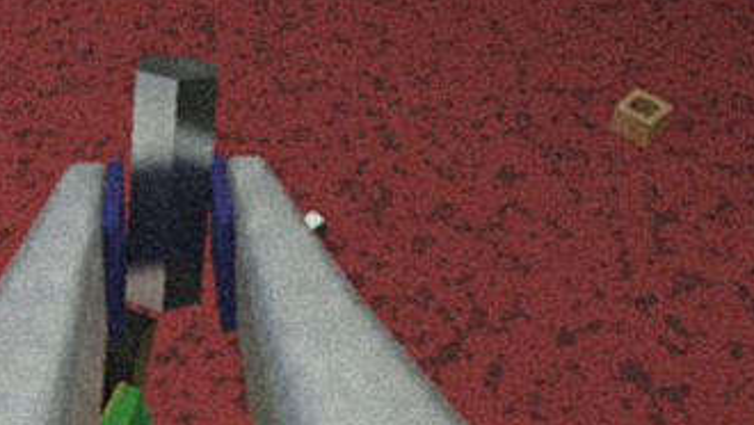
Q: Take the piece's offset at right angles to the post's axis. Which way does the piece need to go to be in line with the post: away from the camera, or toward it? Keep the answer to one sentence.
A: It needs to go away from the camera.

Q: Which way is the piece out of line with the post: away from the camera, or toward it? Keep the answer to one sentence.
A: It is out of line toward the camera.

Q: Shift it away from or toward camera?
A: Away

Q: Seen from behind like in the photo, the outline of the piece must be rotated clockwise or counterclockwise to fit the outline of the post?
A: counterclockwise

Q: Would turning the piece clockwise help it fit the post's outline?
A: No.

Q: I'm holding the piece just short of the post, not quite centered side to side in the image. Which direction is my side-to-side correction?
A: Leftward.

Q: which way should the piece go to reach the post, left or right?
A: left

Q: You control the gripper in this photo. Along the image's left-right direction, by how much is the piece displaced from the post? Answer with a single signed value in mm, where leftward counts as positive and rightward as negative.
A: -3.9 mm

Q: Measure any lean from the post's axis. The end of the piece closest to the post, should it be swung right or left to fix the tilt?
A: It should be swung left.

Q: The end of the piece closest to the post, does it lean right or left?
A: It leans right.

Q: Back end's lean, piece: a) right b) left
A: b
